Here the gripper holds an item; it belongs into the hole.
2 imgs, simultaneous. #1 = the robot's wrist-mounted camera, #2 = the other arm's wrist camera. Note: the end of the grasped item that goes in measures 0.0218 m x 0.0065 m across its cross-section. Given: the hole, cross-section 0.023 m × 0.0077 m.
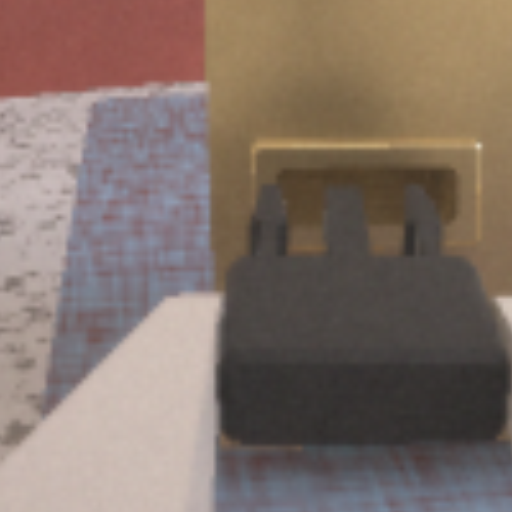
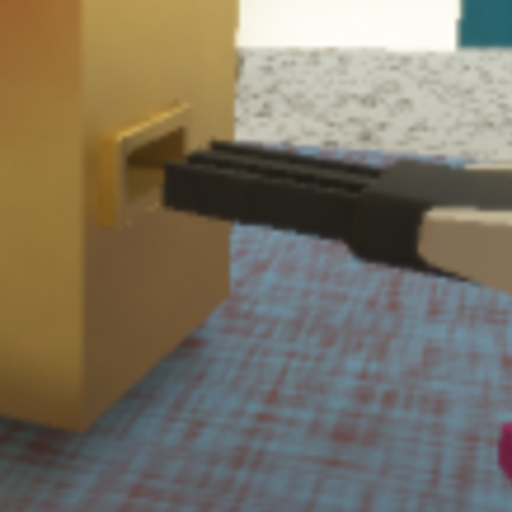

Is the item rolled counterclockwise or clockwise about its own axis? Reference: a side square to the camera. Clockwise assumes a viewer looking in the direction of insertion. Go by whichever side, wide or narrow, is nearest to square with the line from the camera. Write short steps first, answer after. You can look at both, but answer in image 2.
Across its tip, its midline runs from [186, 193] to [190, 150]
Square to the camera, that would run from [184, 194] to [192, 149]
So it's rolled about 15° counterclockwise
=> Counterclockwise
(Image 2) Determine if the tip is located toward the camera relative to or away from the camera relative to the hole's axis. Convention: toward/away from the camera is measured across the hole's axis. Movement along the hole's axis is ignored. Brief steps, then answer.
Image 2: tip at [188, 171], hole at [157, 163]
Image 1: tip at [341, 210], hole at [367, 196]
Let g be the gap along the axis, d the offset away from image 2's camera, and s the offset downward in image 2
s ≈ 0.8 mm
In image 2 it looks 4.7 mm out along the axis: 0.93 g + 0.37 d = 4.7
In image 1 it looks -3.4 mm across the axis (right is positive): 0.89 d - 0.46 s = -3.4
Solving: g = 6.4 mm, d = -3.4 mm
=> Toward
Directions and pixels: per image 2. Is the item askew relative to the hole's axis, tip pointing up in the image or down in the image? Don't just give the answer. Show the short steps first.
Tip at [188, 171]
30 mm back along its center line: [397, 209]
If it were straight, that would be at [399, 195]
The difference has a component of 13.6 px down in the image
At about 7.45 px/mm, that's 13.6 / 7.45 = 1.8 mm
Its back end leans asin(1.8 / 30) = 3° that way, so its tip points up in the image
=> Up
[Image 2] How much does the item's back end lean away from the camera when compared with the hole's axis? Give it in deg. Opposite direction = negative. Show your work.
If it were straight, the item would be seen about 70° from end-on
It's seen about 71° from end-on
Its back end leans 71 - 70 = 1° away from the camera, so its tip points toward the camera
=> 1
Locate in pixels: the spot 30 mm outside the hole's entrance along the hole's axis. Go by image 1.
[384, 271]
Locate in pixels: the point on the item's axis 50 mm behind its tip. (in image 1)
[364, 400]
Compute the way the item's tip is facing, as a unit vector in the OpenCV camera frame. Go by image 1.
[-0.08, -0.38, 0.92]
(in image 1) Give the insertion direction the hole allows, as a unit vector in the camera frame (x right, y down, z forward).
[-0.09, -0.32, 0.94]
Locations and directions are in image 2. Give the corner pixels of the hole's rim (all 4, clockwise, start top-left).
[126, 153], [185, 124], [184, 171], [125, 206]
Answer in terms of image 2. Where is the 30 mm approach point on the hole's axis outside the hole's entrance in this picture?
[357, 185]
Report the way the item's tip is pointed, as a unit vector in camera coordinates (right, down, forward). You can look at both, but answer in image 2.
[-0.88, -0.17, 0.44]
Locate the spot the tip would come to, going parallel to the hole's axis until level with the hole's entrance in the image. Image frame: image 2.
[148, 167]
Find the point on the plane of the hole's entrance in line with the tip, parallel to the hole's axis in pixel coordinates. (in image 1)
[339, 196]
